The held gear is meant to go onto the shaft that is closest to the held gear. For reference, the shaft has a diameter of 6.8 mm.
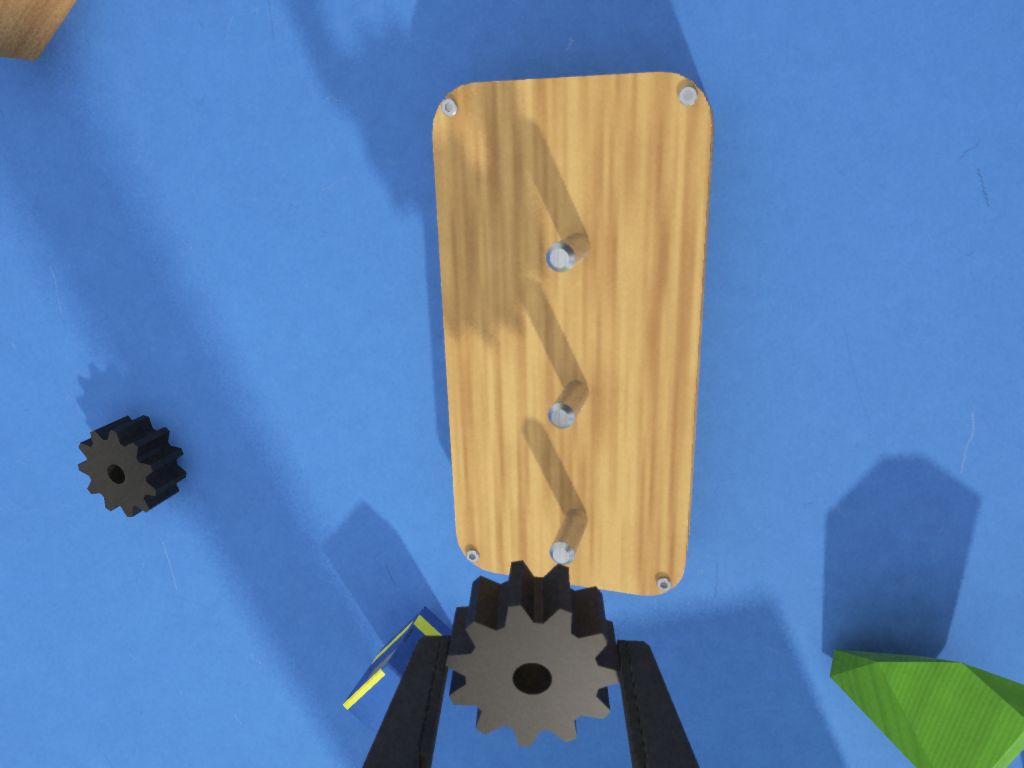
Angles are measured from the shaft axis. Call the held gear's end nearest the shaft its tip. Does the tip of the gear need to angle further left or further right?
Further right
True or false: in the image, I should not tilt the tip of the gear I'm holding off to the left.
True
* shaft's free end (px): (560, 555)
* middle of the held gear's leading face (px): (532, 628)
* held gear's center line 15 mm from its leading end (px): (532, 677)
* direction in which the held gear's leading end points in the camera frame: [0.04, -0.33, 0.94]
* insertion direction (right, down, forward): [0.29, -0.31, 0.90]
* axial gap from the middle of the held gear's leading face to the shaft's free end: 30.0 mm
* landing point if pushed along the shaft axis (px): (563, 556)
